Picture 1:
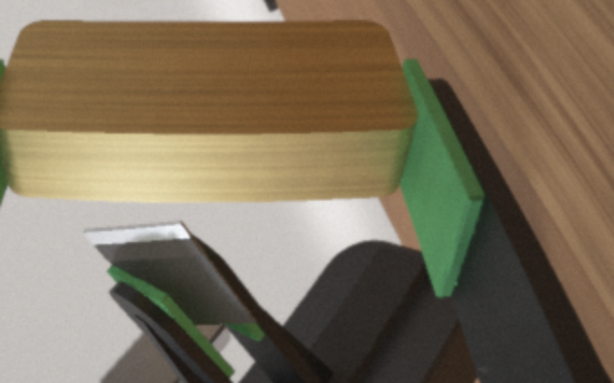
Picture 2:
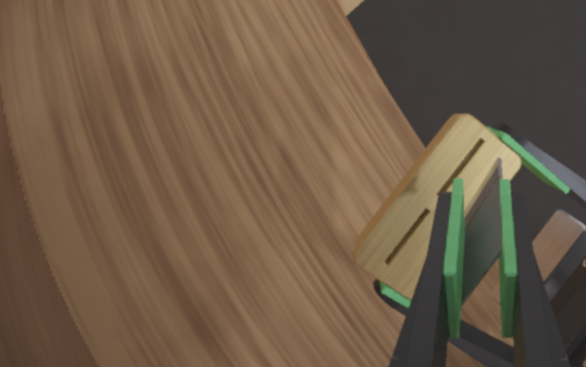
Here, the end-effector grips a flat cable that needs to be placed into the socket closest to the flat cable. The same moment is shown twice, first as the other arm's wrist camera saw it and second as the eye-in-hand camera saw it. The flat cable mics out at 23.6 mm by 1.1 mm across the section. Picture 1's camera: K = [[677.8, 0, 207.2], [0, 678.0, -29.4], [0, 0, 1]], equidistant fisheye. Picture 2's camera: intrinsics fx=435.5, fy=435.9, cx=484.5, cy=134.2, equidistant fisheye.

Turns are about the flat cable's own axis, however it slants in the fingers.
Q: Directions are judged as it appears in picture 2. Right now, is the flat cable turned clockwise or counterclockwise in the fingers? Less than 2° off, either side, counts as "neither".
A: clockwise
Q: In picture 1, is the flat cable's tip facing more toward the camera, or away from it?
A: toward
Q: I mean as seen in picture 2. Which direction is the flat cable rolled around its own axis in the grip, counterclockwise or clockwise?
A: clockwise
